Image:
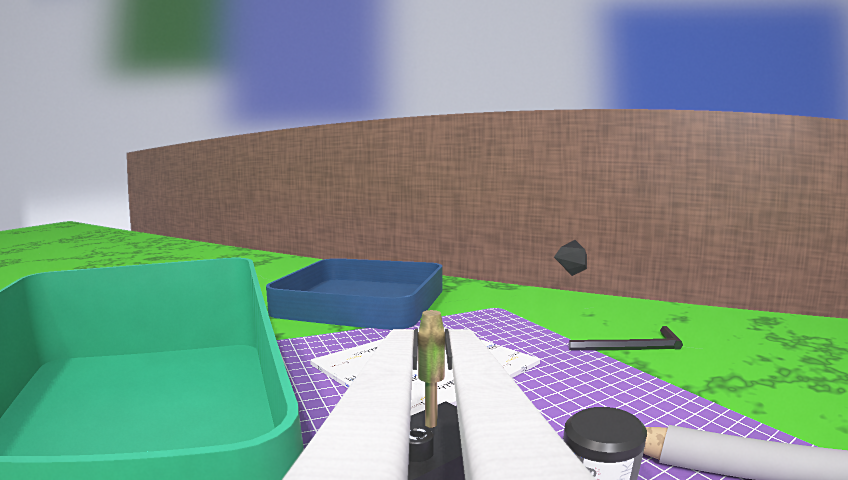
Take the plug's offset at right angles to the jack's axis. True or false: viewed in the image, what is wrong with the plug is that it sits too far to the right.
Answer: True
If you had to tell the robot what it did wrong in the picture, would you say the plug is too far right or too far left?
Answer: I'd say it's too far right.
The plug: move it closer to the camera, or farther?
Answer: Closer
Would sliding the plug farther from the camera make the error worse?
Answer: Yes
